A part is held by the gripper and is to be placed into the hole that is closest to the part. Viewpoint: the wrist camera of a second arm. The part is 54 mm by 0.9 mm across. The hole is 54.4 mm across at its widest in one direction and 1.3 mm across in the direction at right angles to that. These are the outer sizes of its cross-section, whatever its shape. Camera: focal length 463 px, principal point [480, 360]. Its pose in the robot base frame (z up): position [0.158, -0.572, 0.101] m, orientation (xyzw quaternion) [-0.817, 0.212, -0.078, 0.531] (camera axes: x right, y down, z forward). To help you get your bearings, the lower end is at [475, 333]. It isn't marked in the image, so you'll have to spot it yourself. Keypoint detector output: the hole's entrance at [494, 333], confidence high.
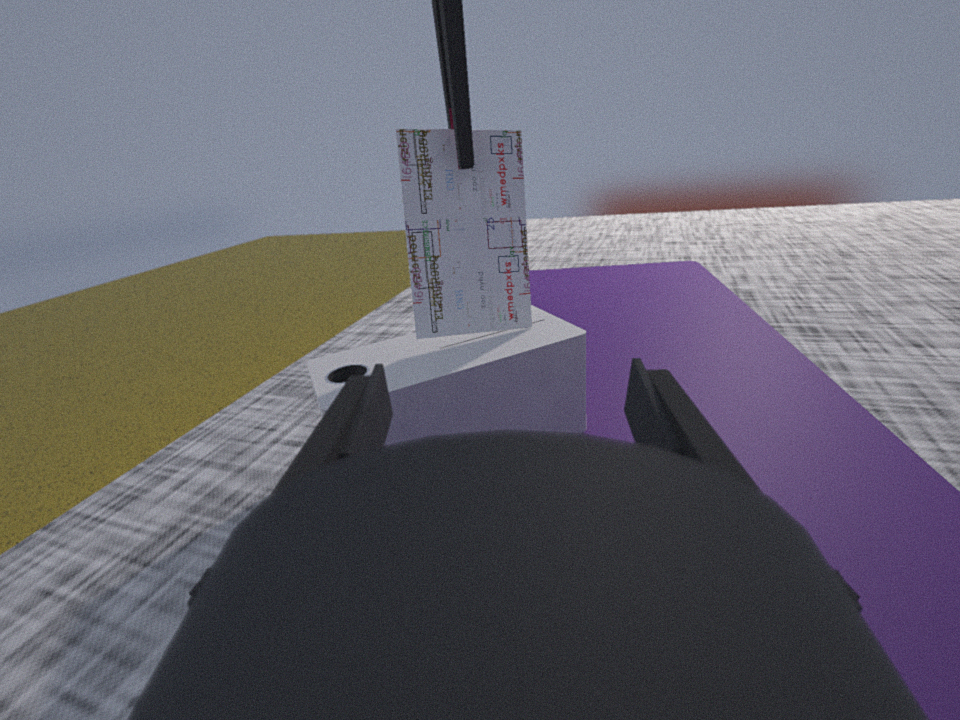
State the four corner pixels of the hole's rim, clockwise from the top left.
[441, 347], [541, 319], [543, 320], [442, 348]
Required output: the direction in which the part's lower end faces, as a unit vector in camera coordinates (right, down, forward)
[0.07, 0.98, 0.17]
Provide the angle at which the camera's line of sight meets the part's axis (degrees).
84°
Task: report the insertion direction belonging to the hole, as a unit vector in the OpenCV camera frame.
[0.10, 0.90, 0.42]
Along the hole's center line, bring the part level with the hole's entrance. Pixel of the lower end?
[476, 338]
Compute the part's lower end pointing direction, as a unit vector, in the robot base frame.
[-0.13, -0.23, -0.96]
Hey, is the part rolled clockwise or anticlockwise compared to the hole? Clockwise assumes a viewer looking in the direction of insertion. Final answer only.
Clockwise
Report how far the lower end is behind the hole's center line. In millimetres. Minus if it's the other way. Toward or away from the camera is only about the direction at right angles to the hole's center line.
-4.4
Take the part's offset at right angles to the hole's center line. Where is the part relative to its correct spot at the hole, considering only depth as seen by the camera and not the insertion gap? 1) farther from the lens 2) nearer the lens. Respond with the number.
2
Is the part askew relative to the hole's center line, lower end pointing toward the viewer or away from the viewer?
Toward
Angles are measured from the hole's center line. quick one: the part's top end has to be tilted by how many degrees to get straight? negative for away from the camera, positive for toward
+15°
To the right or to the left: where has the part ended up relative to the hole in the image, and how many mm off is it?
To the left, 8.3 mm
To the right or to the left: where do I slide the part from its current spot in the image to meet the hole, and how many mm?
To the right, 8.3 mm
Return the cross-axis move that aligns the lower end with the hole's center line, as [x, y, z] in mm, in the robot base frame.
[9.4, 0.7, 0.0]
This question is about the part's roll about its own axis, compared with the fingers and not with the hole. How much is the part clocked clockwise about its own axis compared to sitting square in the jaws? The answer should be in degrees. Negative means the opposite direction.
-2
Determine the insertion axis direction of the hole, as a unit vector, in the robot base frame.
[0.00, 0.00, -1.00]
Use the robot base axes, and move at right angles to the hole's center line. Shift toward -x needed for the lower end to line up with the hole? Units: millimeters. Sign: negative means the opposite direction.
-9.4
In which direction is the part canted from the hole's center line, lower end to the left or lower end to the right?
Left
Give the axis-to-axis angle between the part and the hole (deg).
15°
